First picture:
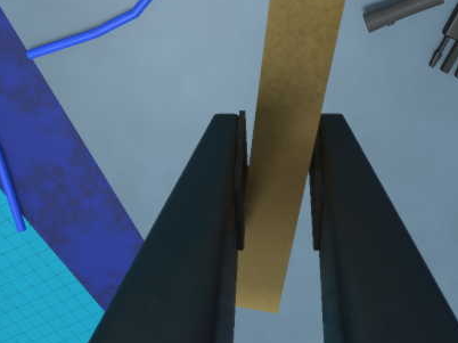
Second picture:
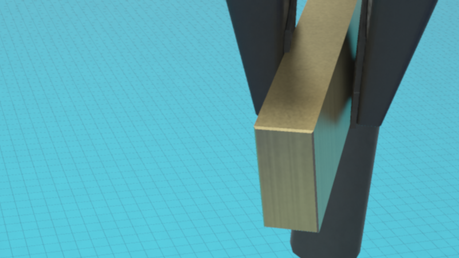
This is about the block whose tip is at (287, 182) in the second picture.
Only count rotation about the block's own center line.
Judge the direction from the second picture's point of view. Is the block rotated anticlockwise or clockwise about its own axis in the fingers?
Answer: anticlockwise
